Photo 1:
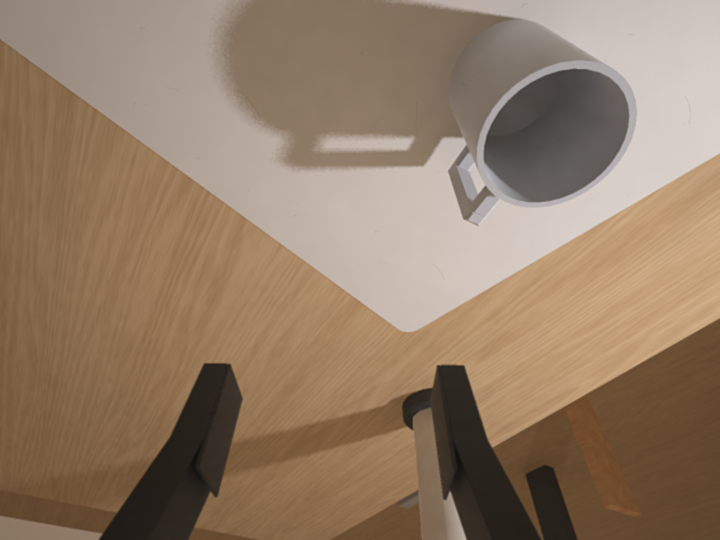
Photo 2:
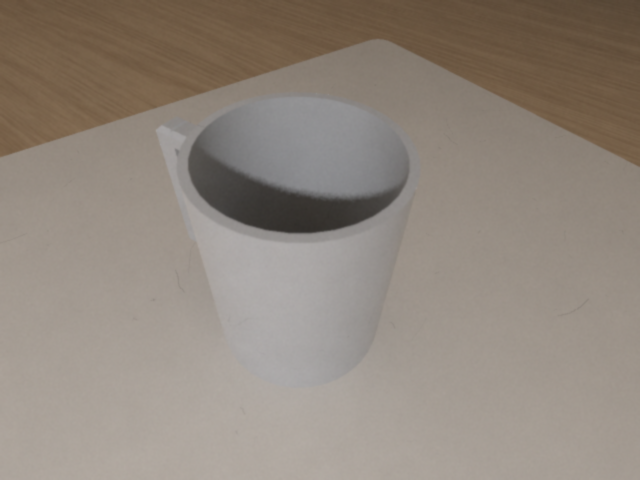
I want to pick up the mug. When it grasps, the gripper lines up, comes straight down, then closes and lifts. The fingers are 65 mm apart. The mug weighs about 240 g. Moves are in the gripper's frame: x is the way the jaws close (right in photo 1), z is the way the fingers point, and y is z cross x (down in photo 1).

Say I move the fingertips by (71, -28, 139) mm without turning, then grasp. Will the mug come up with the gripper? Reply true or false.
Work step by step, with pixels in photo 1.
Open fingertips: (418, 132) and (539, 132)
Their height above the table: 89 mm
Way in: clear.
The fingers overlap it by 11 mm from their tips.
Width at the pads: 4 mm
Once gripped, the pads press on it about 5° from head-on.
Weight: about 240 g
Center of mass: (516, 114), 36 mm horizontally from the middle of where it's gripped
The pads can hold that.
Answer: true

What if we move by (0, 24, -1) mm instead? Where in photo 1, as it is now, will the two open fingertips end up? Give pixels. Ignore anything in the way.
(249, 422) and (426, 423)

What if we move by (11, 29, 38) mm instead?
(294, 347) and (439, 348)

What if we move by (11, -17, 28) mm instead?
(276, 285) and (459, 286)

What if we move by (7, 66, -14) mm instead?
(279, 503) and (437, 505)
